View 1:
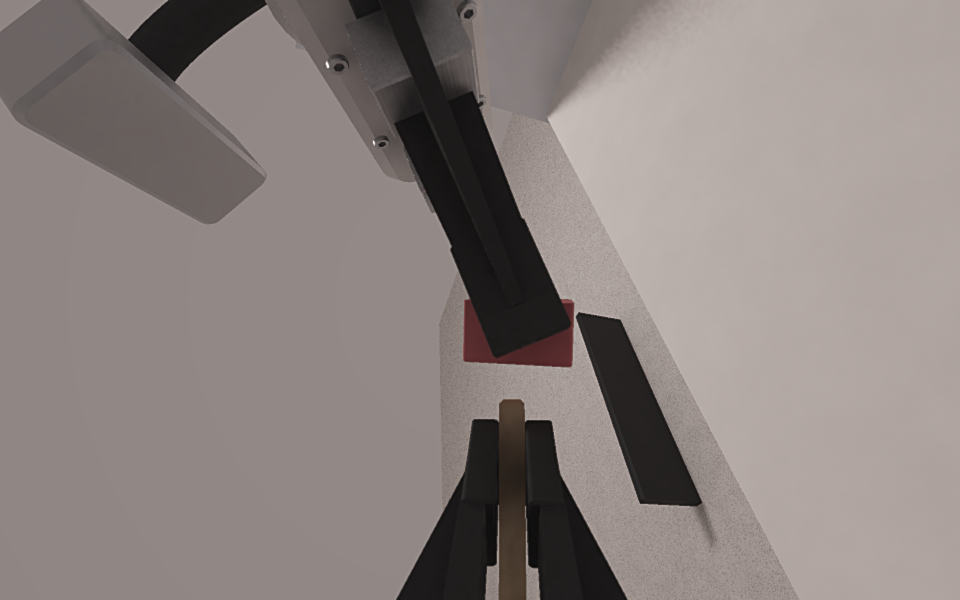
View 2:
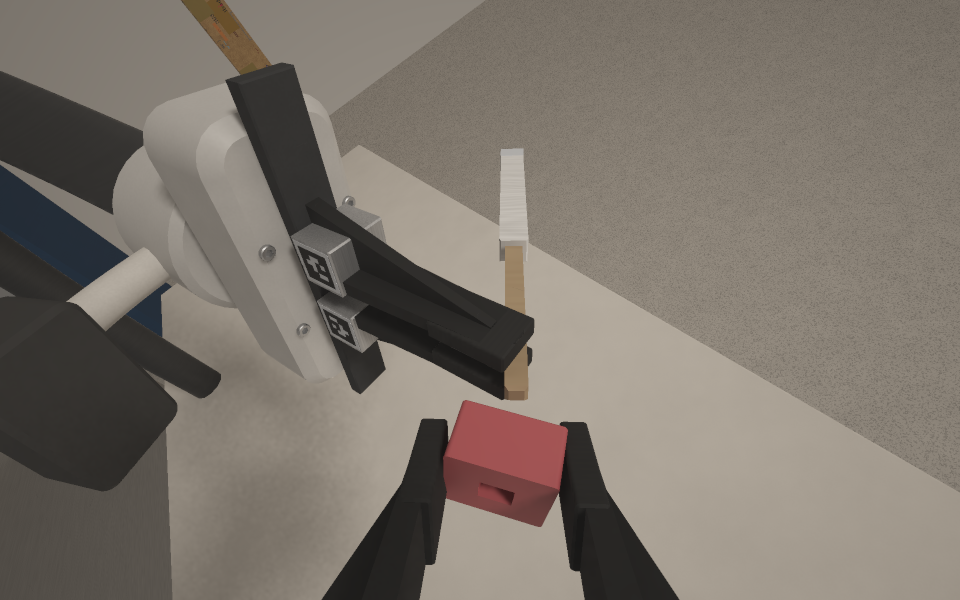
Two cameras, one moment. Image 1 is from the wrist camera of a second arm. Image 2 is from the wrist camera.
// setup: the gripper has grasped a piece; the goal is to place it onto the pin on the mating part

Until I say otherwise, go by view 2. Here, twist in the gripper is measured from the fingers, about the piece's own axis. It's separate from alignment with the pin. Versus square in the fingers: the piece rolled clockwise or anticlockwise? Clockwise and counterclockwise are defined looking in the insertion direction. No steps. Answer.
Clockwise

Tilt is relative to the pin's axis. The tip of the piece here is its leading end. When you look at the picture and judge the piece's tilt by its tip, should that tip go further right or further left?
The tip should go further left.

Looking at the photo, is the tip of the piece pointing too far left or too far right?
It's pointing too far right.

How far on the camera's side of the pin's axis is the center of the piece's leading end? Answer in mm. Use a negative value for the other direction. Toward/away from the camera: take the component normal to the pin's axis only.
-2.2

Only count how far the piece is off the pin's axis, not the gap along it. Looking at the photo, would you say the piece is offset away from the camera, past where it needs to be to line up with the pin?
Yes

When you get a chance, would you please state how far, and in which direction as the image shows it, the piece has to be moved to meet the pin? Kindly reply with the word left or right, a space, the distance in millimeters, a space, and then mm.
right 1.8 mm

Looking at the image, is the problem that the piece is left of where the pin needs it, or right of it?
It's left of it.

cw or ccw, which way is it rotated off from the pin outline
cw

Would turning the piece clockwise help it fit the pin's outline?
No.
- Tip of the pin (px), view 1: [511, 399]
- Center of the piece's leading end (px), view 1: [520, 355]
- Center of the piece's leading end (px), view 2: [509, 437]
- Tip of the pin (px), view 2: [516, 395]
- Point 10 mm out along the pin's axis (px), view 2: [516, 431]
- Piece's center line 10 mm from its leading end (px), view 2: [499, 477]
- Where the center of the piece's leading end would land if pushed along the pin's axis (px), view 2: [509, 400]
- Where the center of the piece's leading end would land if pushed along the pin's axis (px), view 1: [521, 399]

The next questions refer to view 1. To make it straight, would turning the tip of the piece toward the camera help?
Yes

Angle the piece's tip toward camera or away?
toward
